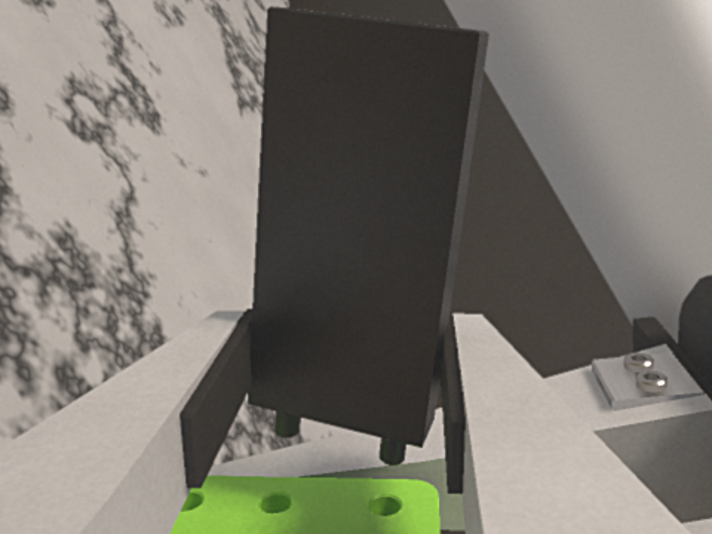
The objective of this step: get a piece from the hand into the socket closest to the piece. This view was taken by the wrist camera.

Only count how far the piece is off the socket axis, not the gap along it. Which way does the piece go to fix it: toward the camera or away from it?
Toward the camera, 1.2 mm.

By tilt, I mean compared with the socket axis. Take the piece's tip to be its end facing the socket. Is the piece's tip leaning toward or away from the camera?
It's leaning away from the camera.

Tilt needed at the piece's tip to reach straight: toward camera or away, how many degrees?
Toward, 2°

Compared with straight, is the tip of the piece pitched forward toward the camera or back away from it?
The tip is pitched back away from the camera.

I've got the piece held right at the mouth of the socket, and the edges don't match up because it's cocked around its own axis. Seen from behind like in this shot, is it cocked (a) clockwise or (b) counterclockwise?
a

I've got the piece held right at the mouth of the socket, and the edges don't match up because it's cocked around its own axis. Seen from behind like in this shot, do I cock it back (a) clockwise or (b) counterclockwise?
b

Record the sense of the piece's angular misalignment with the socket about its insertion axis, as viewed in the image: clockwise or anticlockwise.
clockwise

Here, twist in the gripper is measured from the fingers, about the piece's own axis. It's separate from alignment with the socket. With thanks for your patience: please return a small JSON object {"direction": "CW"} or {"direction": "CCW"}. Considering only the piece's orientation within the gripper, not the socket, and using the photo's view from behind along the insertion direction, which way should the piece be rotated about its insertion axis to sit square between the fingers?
{"direction": "CCW"}

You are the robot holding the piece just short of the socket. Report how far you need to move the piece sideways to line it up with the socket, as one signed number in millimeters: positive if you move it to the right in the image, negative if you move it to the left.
-1.6 mm

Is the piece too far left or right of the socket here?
right

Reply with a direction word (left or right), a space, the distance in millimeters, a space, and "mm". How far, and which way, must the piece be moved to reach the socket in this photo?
left 1.6 mm

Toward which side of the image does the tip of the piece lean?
Left

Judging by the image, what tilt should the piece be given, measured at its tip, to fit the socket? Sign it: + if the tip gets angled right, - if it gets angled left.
6°

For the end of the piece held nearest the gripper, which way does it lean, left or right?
right
